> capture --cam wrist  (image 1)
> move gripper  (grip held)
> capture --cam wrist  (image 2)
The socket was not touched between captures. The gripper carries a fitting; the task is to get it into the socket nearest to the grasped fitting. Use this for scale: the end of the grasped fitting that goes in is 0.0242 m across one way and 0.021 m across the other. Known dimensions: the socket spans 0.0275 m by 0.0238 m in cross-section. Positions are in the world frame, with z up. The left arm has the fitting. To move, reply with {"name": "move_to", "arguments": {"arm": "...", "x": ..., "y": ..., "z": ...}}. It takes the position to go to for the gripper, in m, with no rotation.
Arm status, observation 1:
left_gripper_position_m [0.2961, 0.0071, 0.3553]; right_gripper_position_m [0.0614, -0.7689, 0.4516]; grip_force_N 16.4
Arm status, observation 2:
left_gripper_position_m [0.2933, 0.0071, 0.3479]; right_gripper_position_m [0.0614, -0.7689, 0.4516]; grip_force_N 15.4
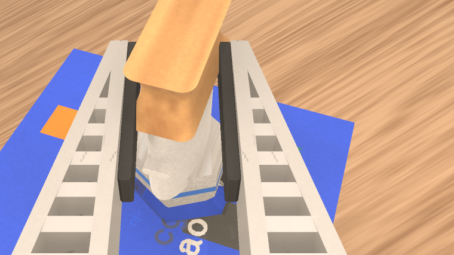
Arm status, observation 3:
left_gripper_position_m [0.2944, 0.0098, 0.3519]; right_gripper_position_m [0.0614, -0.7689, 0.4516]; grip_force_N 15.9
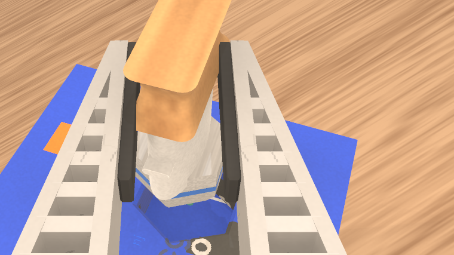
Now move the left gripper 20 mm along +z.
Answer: {"name": "move_to", "arguments": {"arm": "left", "x": 0.2944, "y": 0.0098, "z": 0.3719}}

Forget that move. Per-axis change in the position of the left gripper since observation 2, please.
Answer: [0.0011, 0.0027, 0.0040]
